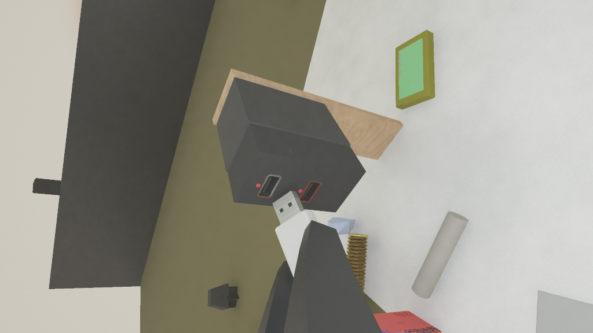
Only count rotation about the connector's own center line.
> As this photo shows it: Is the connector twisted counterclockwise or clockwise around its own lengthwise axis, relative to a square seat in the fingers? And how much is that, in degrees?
20° clockwise
